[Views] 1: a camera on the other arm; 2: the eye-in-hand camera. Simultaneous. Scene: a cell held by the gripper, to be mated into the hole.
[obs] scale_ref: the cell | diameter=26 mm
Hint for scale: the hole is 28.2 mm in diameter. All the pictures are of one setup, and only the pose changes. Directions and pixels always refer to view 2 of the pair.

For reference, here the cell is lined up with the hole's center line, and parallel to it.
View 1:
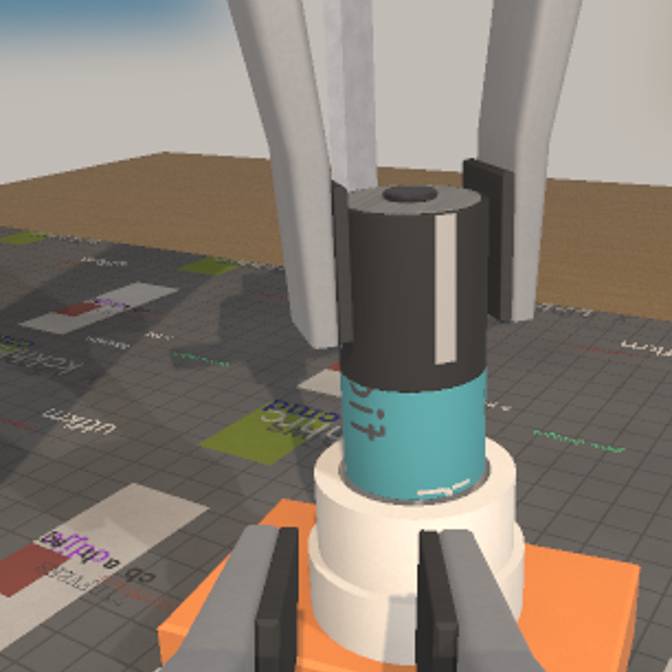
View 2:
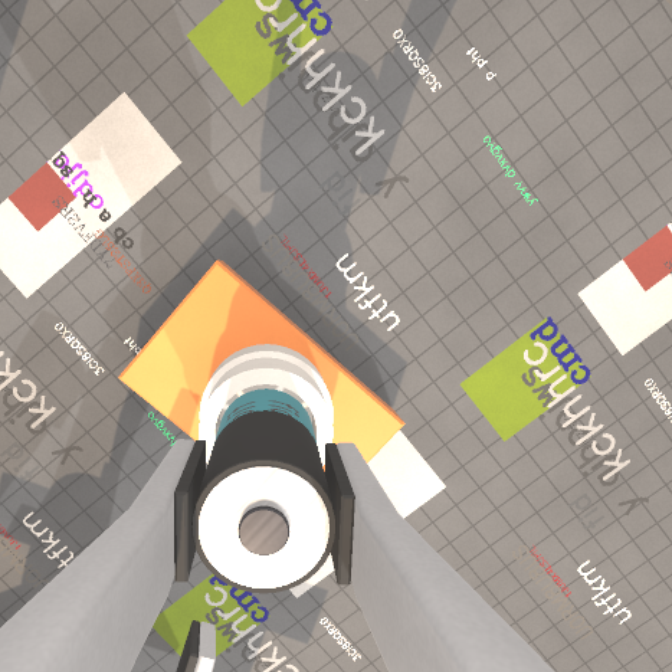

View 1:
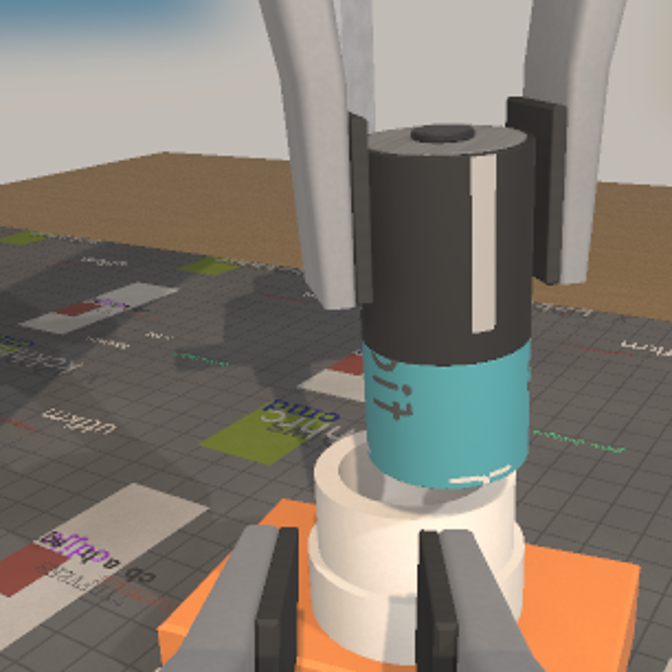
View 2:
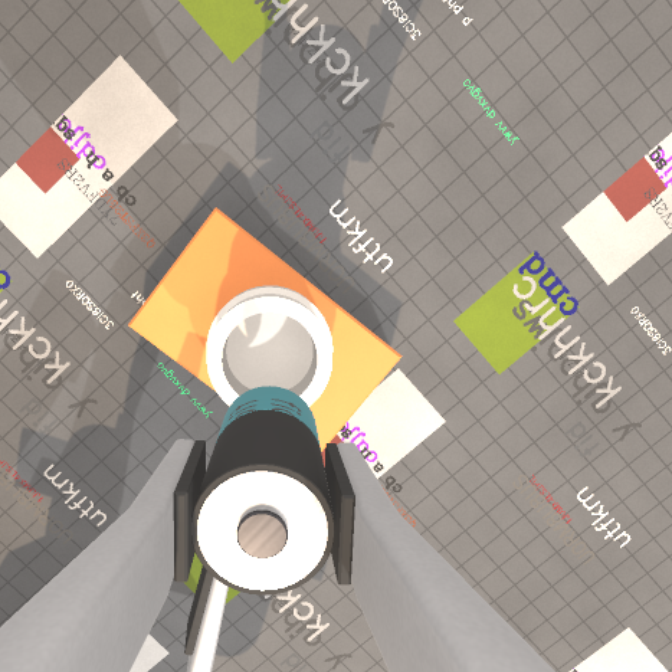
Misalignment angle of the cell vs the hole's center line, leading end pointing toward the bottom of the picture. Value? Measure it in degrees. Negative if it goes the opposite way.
-2
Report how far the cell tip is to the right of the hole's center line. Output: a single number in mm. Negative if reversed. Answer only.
-0.1
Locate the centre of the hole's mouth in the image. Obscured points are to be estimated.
(269, 359)
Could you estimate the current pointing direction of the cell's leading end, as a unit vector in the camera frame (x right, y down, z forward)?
[0.02, -0.19, 0.98]
